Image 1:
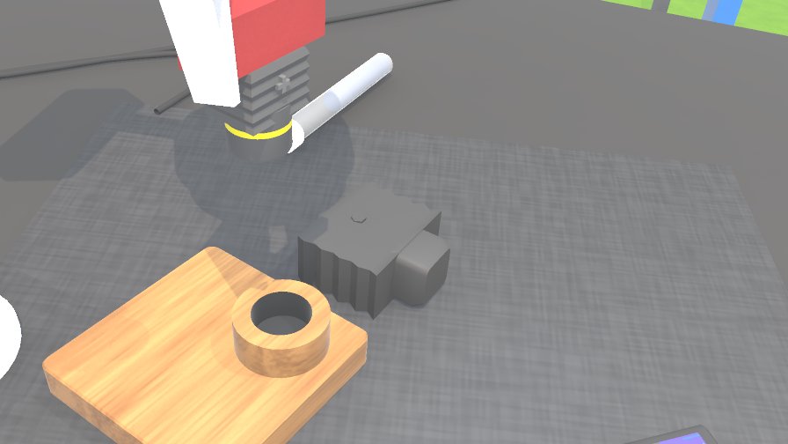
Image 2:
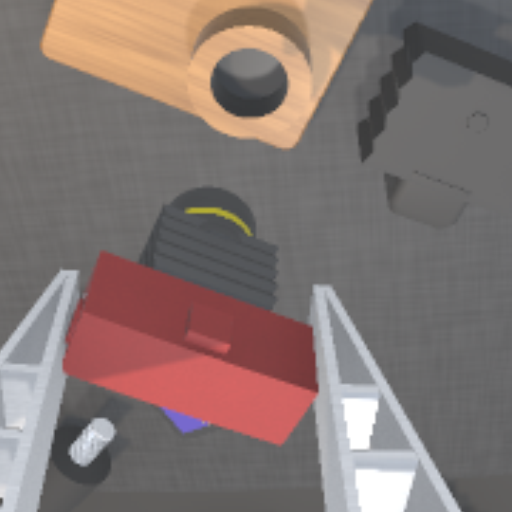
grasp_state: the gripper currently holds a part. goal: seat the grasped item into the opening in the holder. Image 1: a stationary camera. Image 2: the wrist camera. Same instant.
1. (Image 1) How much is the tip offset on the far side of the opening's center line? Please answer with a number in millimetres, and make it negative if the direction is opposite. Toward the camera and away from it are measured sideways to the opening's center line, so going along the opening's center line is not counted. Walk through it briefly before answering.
Image 1: tip at [259, 145], opening at [281, 312]
Image 2: tip at [209, 223], opening at [249, 84]
Let g be the gap along the axis, d the offset away from image 1's camera, and s the offset to the right in image 1
s ≈ -4.6 mm
In image 1 it looks 44.8 mm out along the axis: 0.71 g + 0.71 d + 0.01 s = 44.8
In image 2 it looks -4.8 mm across the axis (right is positive): 0.91 d + 0.42 s = -4.8
Solving: g = 66.3 mm, d = -3.2 mm
Answer: -3.2
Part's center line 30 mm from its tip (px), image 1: [255, 41]
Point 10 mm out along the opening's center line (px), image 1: [280, 290]
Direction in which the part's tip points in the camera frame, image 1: [-0.07, 0.78, 0.62]
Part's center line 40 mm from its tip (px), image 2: [188, 372]
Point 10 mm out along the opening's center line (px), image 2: [247, 102]
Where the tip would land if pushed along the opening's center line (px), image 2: [231, 72]
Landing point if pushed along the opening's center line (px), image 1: [267, 320]

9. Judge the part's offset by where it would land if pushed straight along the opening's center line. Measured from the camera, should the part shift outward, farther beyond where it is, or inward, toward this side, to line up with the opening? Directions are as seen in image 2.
Outward
